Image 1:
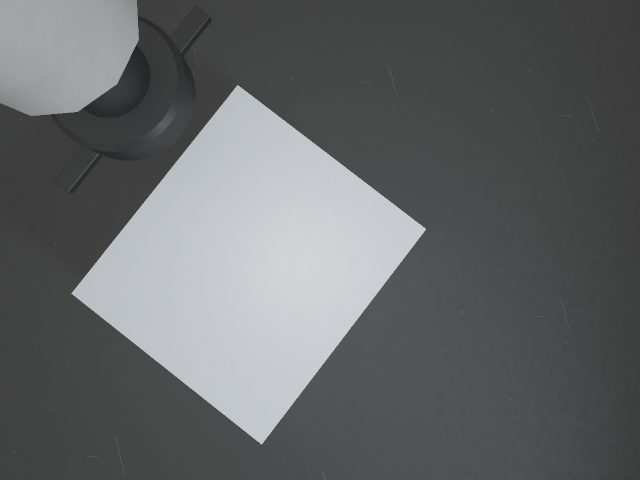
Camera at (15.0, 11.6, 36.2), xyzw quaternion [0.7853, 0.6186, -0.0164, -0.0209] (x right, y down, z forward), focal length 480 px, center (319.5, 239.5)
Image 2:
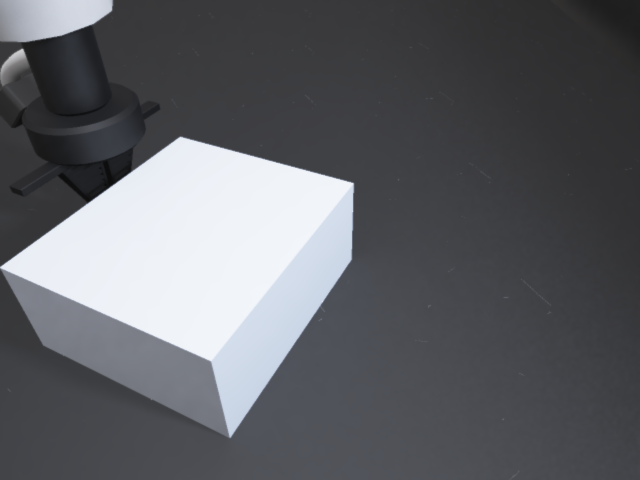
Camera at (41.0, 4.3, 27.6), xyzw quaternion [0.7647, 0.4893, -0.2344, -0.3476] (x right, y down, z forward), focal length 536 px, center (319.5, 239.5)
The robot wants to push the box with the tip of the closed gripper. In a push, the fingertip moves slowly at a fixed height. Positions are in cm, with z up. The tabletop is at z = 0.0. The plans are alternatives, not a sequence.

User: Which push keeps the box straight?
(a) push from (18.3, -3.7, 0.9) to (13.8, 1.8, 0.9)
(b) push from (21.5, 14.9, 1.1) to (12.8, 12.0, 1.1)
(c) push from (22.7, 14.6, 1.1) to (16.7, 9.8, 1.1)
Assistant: (c)

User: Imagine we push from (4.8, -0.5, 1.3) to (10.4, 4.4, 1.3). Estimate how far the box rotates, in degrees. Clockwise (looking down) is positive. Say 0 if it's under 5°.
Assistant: 0

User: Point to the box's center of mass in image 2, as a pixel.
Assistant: (201, 262)

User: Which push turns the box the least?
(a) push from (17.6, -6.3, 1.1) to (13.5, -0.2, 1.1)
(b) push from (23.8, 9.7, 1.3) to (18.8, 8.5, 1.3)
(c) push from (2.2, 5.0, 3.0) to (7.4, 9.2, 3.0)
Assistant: (b)
